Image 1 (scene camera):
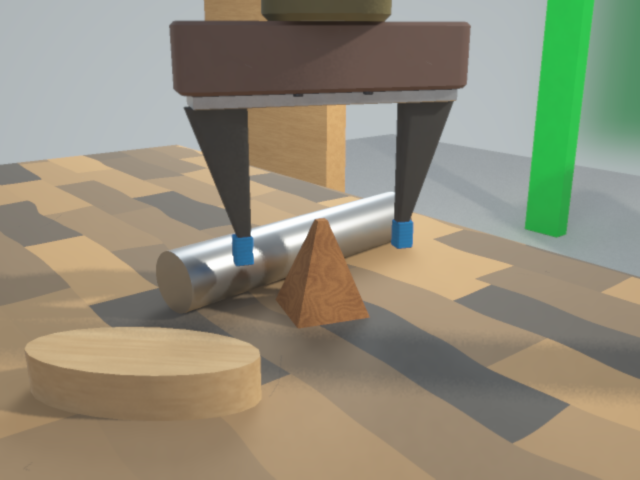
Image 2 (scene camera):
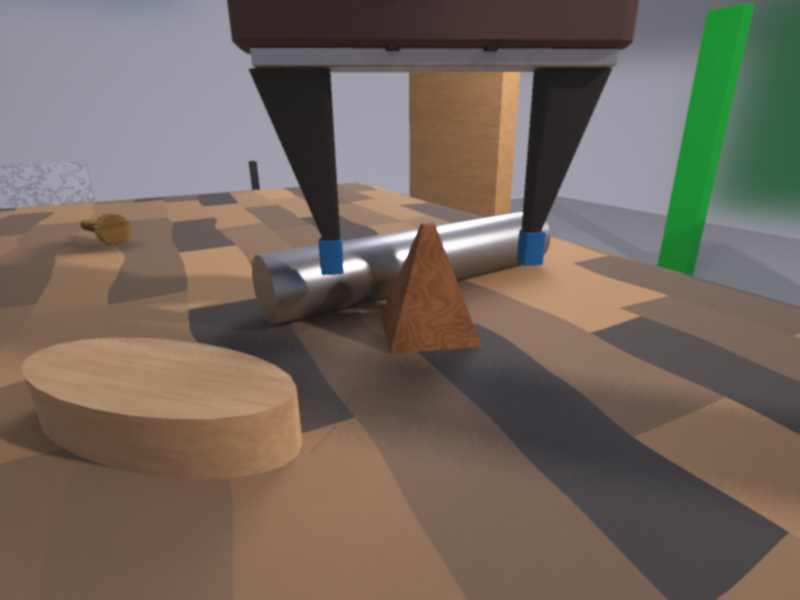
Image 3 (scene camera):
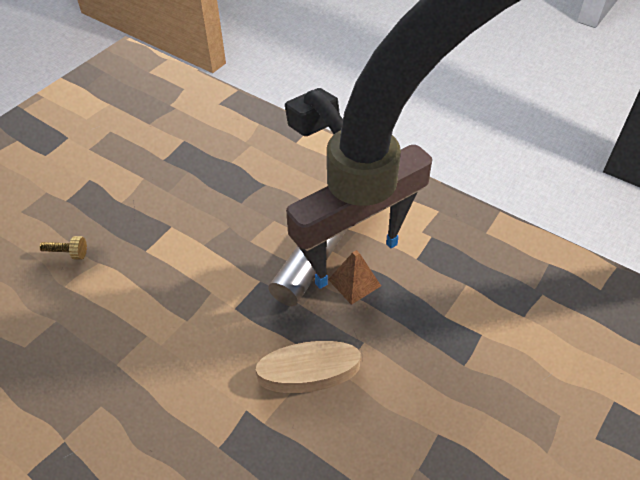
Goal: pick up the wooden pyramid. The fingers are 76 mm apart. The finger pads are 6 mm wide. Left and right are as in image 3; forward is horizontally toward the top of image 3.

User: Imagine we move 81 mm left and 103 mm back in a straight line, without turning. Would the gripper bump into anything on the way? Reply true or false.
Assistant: true
